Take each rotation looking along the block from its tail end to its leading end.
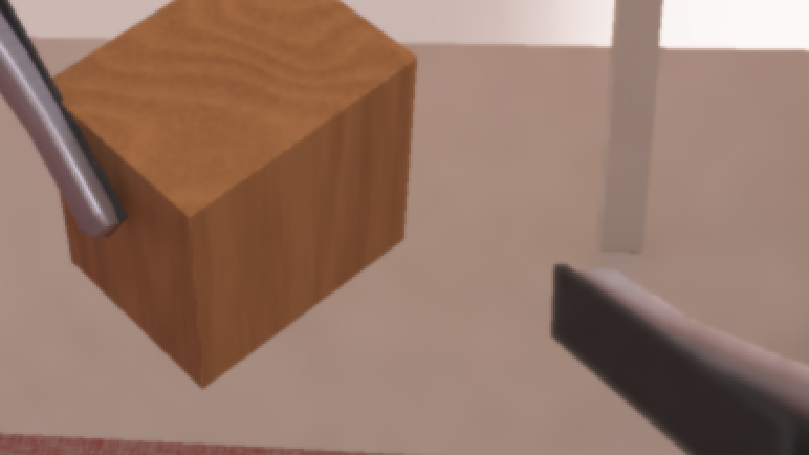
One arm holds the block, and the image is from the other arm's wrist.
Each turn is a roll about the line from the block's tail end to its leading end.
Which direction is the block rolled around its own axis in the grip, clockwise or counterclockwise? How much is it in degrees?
24° clockwise

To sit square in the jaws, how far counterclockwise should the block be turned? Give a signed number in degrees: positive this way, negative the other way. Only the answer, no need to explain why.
+24
